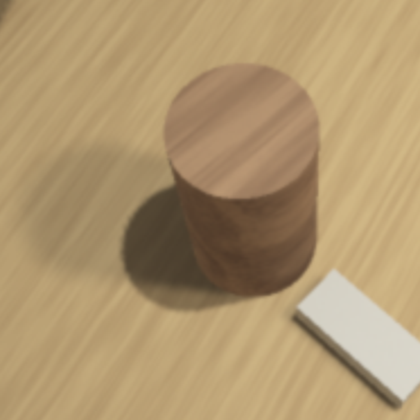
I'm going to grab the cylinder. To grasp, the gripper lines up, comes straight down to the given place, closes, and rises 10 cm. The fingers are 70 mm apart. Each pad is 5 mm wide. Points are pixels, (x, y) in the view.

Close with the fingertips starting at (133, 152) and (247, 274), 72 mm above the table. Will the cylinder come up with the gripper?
No.
